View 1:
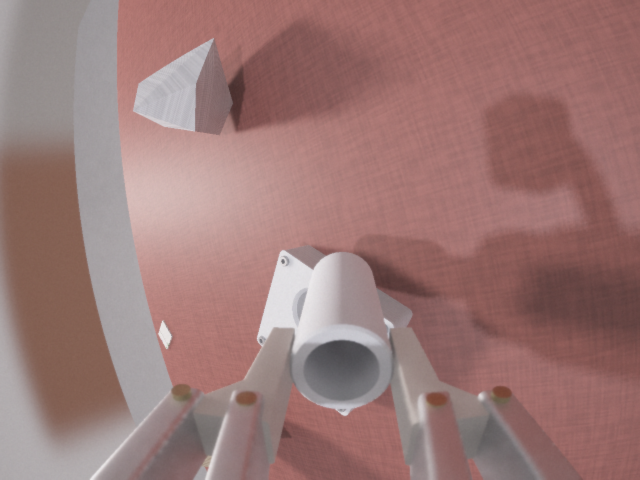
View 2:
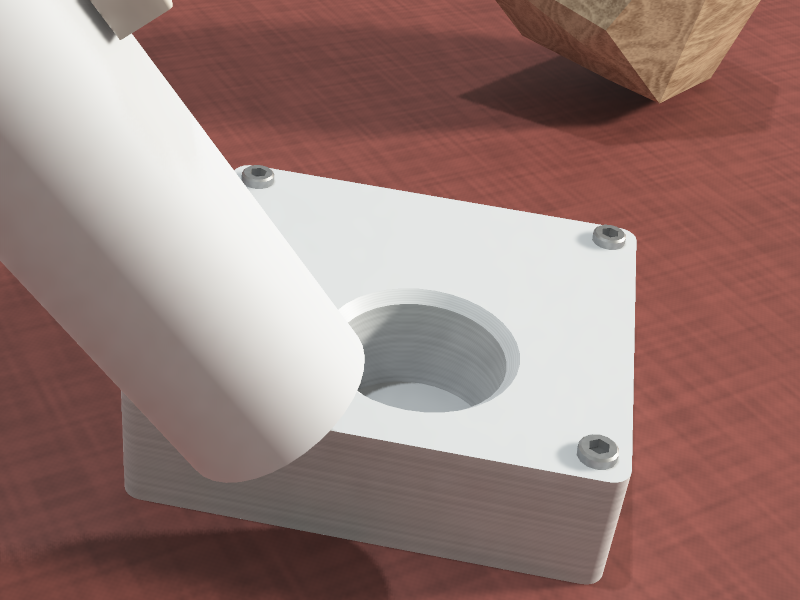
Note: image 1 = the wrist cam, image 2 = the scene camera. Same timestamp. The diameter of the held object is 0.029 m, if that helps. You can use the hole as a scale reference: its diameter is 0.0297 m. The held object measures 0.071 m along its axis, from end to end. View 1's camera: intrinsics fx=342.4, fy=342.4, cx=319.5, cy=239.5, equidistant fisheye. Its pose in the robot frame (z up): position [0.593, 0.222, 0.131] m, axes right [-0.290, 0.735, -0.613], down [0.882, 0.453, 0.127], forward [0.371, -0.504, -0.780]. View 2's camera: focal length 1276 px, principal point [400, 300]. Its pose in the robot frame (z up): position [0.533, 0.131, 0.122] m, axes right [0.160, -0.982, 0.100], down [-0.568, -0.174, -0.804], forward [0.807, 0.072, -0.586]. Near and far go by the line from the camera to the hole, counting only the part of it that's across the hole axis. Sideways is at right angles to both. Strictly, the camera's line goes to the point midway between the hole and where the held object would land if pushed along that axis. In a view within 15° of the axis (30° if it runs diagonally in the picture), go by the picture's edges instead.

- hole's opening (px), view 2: [421, 346]
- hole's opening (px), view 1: [314, 315]
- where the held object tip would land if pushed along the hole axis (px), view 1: [360, 275]
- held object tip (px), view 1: [342, 282]
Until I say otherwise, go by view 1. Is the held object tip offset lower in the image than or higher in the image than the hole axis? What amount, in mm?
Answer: higher, 9.9 mm
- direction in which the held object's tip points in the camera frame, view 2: [0.48, 0.68, 0.56]
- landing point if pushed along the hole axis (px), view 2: [269, 480]
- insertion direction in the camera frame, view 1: [0.61, -0.13, 0.78]
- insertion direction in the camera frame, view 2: [-0.10, 0.80, 0.59]
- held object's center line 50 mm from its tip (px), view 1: [342, 335]
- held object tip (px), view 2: [274, 398]
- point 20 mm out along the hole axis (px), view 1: [290, 326]
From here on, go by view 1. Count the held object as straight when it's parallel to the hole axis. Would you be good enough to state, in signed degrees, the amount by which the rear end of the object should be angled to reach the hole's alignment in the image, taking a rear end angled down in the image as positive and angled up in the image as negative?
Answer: -20.3°
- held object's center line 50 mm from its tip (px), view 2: [47, 127]
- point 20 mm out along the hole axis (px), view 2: [435, 249]
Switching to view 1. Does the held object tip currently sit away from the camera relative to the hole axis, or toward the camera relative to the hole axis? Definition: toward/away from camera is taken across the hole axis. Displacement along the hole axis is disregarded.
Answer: toward
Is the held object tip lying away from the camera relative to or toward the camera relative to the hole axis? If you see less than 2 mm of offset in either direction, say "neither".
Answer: toward
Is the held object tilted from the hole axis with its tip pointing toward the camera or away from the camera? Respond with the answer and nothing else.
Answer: away
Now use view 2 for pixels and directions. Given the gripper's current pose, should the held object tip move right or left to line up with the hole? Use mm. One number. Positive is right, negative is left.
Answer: 21.6
